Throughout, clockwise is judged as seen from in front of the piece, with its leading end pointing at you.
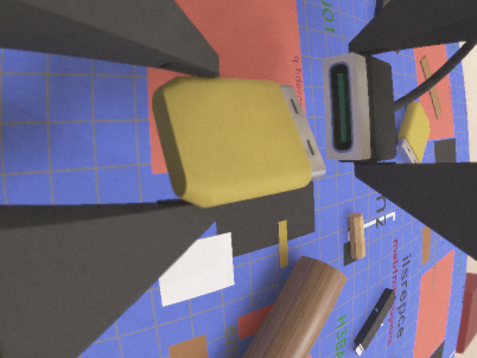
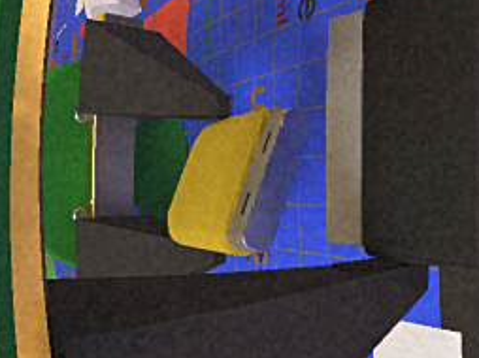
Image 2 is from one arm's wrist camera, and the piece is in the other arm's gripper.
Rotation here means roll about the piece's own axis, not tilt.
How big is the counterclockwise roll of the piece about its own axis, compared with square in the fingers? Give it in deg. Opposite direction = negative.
-23
